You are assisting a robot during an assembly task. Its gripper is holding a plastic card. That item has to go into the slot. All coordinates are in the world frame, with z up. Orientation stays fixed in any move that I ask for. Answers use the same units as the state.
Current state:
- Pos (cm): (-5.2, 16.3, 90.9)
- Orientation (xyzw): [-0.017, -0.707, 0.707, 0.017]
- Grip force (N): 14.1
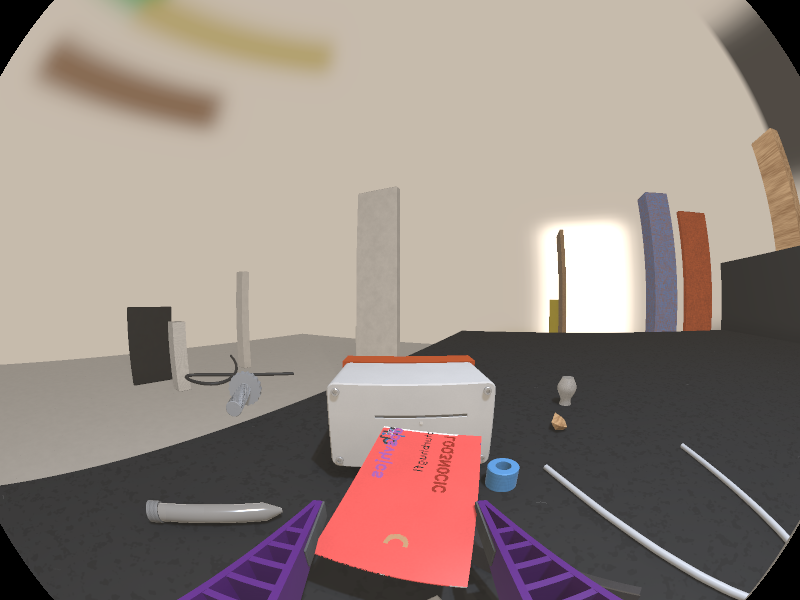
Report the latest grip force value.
14.1 N
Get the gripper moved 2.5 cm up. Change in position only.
(0.0, 0.0, 2.5)
